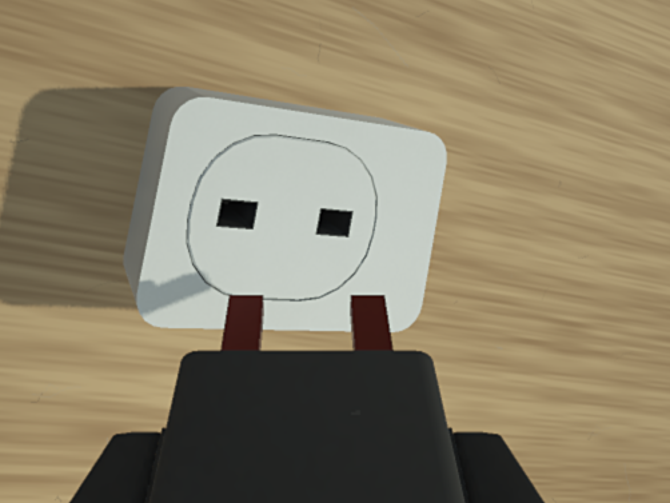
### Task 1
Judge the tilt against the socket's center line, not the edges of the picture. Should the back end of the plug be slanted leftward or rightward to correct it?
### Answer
It should be slanted rightward.
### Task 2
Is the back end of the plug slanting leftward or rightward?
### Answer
It slants leftward.
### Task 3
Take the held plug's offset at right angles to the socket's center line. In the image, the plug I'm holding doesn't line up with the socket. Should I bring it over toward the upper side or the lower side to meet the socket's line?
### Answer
upper
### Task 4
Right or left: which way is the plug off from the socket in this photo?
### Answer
It's off to the left.
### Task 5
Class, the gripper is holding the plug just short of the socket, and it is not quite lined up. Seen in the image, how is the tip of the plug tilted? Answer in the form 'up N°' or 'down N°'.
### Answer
up 19°
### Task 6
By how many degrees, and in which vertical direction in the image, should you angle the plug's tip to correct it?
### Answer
19° down
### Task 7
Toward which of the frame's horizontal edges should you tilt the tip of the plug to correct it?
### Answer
Toward the bottom edge
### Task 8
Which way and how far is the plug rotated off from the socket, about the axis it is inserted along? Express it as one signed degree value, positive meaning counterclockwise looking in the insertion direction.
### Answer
+15°
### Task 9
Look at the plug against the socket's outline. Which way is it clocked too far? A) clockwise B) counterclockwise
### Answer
B
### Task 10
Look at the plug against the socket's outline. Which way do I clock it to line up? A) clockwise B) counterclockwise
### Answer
A
